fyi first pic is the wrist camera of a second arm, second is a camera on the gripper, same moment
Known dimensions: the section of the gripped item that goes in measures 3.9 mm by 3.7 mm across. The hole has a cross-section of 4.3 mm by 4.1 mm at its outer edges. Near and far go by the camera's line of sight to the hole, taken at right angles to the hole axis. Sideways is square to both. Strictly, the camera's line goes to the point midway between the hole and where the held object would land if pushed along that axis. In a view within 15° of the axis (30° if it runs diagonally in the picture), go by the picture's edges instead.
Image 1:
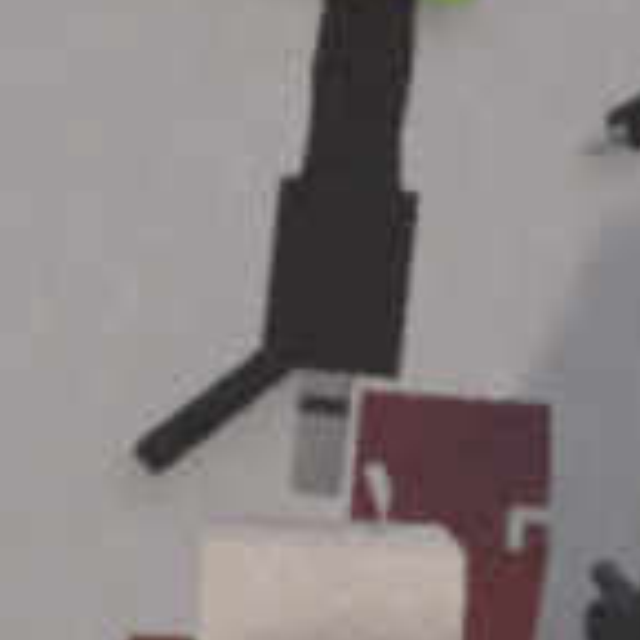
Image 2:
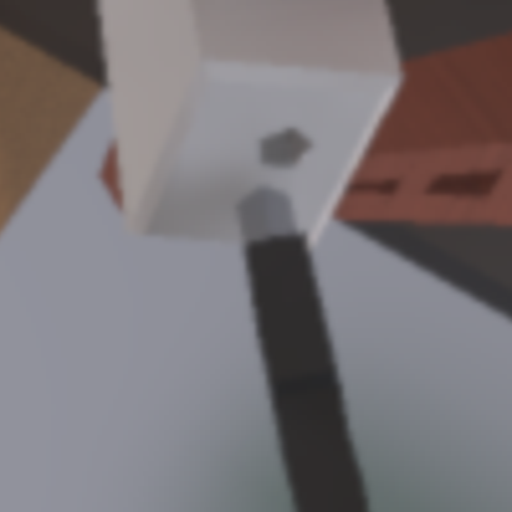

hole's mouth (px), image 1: [362, 527]
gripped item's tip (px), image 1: [315, 494]
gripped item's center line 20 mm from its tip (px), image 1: [344, 231]
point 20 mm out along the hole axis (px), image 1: [372, 260]
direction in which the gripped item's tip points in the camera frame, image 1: [-0.12, 0.99, -0.07]
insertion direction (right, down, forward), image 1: [-0.05, 1.00, -0.08]
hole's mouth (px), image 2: [283, 149]
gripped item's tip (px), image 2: [262, 202]
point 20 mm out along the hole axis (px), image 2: [318, 343]
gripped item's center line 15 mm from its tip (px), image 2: [292, 337]
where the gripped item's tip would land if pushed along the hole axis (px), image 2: [259, 182]
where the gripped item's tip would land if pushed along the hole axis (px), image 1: [314, 524]

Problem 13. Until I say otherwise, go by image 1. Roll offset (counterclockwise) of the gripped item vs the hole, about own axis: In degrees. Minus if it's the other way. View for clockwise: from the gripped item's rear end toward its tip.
24

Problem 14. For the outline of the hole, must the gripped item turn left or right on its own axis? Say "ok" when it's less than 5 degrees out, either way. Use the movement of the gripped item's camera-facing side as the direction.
left

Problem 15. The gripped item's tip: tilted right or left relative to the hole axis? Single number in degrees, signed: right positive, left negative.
-4

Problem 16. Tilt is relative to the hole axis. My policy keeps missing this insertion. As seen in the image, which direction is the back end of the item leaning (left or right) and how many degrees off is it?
Right, 4 degrees

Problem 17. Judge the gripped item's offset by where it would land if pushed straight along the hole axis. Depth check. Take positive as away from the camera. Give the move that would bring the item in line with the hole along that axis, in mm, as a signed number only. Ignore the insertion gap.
-0.6

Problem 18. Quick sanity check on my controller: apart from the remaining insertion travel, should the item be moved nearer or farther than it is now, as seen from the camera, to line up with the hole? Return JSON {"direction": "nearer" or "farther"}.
{"direction": "nearer"}
